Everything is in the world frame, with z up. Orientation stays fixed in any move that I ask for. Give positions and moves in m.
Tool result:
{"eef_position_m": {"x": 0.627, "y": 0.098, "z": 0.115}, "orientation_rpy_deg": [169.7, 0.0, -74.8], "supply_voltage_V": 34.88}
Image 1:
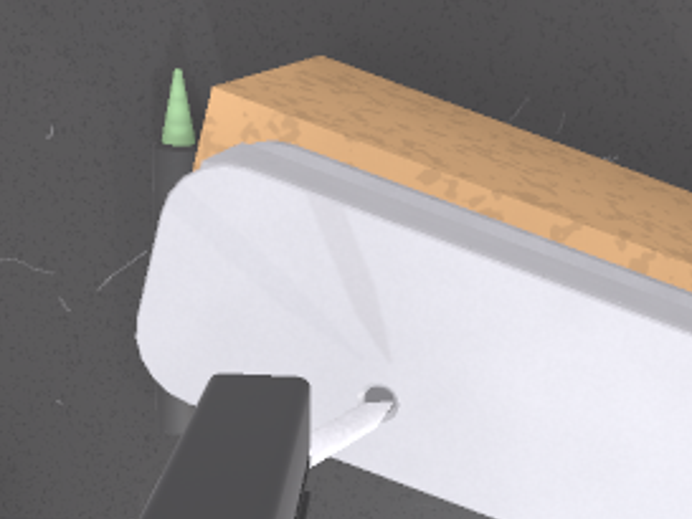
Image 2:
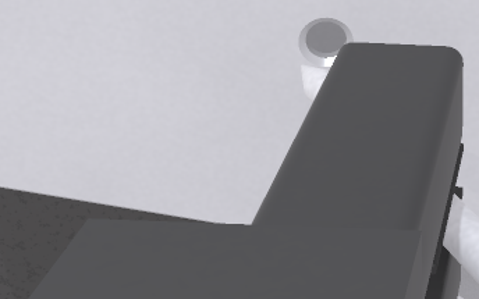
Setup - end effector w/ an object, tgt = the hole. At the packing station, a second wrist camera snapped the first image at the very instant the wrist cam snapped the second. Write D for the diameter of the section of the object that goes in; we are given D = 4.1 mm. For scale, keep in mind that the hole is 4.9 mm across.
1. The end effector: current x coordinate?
0.627

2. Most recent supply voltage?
34.88 V

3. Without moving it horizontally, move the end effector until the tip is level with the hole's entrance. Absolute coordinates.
{"x": 0.627, "y": 0.098, "z": 0.112}
